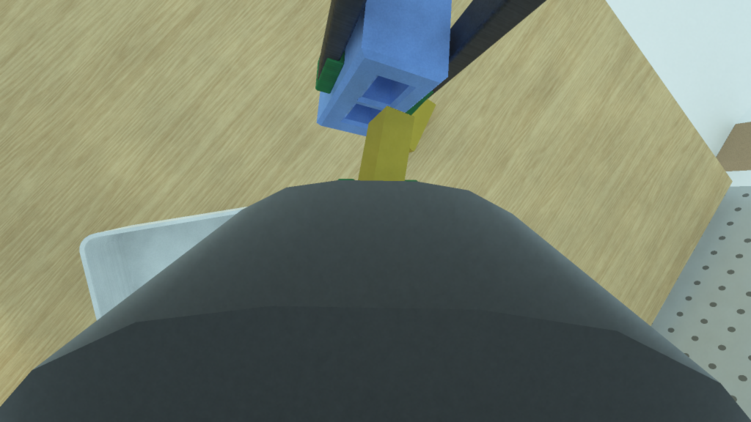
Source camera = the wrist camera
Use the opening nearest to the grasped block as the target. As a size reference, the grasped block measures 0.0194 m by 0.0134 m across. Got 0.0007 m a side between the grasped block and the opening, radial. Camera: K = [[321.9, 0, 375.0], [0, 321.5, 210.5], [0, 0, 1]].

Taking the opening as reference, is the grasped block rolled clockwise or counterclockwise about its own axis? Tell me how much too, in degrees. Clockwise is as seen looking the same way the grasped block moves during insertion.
clockwise, 1°

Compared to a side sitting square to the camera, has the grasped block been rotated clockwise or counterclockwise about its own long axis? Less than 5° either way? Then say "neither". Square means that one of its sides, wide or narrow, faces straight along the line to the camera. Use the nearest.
clockwise

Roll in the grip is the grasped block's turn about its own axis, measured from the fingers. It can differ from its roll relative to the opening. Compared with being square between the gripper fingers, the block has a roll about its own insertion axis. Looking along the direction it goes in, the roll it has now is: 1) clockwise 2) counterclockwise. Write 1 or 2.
1

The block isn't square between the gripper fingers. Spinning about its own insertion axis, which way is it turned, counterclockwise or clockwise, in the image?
clockwise

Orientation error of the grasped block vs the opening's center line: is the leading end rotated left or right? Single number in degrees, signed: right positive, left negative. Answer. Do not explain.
5

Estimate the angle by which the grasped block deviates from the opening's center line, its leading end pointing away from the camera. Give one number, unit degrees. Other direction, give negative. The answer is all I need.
3

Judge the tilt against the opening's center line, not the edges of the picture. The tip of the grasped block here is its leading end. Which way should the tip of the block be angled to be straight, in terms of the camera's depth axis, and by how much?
Toward the camera, 3°

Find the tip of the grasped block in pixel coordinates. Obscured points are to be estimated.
[390, 119]

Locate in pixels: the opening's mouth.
[384, 94]

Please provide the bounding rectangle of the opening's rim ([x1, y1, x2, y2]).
[361, 78, 410, 108]

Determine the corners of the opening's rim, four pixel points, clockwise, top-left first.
[378, 78], [410, 88], [389, 108], [361, 100]

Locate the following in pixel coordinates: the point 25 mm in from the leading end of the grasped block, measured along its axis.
[381, 172]

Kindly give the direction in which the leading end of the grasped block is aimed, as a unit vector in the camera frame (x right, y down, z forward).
[0.17, -0.97, 0.20]

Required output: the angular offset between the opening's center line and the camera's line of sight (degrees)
61°

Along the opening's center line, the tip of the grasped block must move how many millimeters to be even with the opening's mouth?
11.0 mm

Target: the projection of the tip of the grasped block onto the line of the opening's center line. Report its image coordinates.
[382, 117]

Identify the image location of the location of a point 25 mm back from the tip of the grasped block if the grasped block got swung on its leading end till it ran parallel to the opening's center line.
[386, 173]
